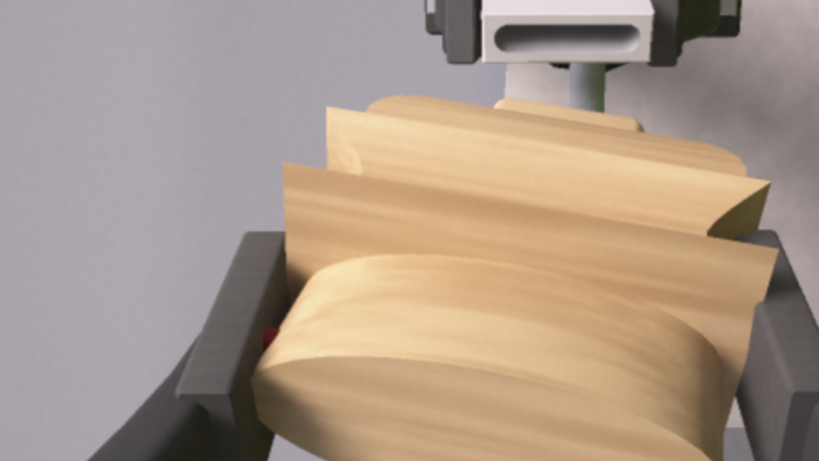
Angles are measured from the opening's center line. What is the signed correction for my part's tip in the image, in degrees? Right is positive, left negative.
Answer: -10°
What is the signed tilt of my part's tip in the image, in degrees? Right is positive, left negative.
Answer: 10°
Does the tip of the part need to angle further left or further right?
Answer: Further left
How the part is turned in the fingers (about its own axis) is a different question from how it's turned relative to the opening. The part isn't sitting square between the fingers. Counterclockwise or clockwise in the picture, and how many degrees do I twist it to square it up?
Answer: Counterclockwise, 6°
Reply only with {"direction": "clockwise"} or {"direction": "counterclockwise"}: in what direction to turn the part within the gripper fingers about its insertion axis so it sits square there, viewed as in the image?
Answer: {"direction": "counterclockwise"}
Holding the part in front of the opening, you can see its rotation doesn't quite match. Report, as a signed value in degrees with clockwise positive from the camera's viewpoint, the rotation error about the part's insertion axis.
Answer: +6 degrees
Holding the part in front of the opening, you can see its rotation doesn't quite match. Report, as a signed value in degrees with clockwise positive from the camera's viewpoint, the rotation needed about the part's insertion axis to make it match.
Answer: -6 degrees
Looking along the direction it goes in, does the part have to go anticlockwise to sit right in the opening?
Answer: Yes
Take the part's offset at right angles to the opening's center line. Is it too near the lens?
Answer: No
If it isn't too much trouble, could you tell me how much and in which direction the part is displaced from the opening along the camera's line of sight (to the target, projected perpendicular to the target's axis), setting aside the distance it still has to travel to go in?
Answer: 6 mm away from the camera
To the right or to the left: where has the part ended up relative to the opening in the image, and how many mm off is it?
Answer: To the left, 2 mm
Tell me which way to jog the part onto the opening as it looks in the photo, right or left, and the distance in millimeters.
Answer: Right, 2 millimeters
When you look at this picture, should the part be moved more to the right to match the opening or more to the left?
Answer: right
